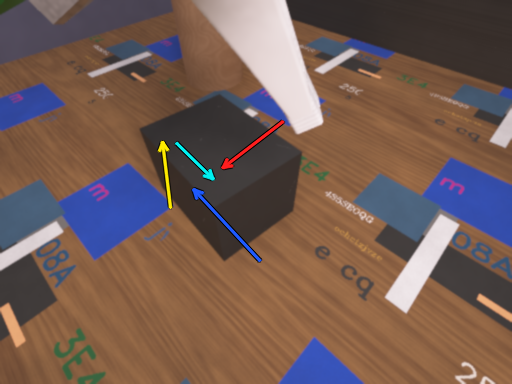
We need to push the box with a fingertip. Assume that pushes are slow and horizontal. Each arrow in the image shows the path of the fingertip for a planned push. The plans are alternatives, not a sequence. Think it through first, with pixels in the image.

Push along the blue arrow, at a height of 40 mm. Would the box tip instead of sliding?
Center of mass: (221, 172)
Path: (259, 260) to (194, 189)
The push is 40 mm up, and the edge of the base is 48 mm past the center of mass.
Tipping takes table friction over about 1.2, and most tables have less.
Answer: No.

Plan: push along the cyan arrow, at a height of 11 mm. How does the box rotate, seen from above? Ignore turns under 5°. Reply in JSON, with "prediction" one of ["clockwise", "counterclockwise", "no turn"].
Center of mass: (221, 172)
Path: (176, 143) to (212, 178)
The line of the push goes through the center of mass.
That leaves almost no lever to turn it.
Answer: {"prediction": "no turn"}
